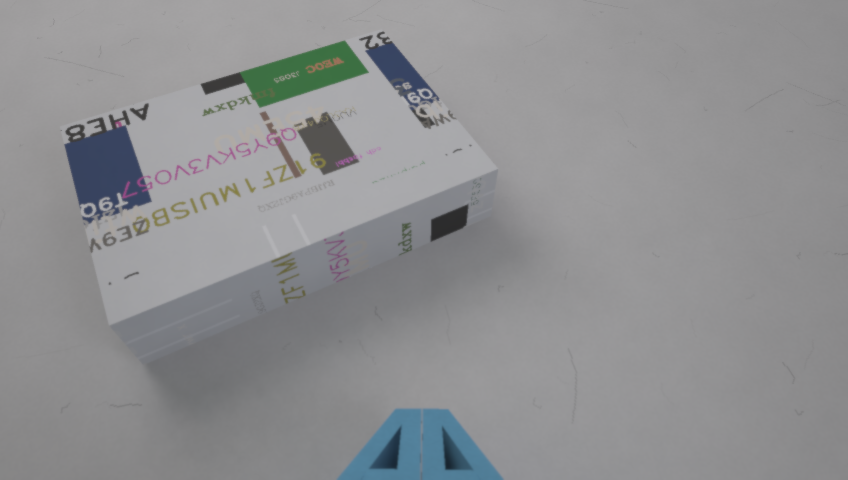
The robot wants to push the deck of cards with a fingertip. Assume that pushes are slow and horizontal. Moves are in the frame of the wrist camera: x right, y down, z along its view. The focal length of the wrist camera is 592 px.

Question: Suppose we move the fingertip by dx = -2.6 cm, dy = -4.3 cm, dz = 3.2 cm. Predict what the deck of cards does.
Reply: It slides along with almost no turn.

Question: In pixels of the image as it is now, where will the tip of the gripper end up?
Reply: [308, 220]

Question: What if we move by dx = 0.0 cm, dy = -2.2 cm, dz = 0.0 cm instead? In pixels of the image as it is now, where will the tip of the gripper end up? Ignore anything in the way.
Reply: [421, 330]

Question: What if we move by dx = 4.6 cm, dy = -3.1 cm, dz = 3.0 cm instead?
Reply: [624, 272]
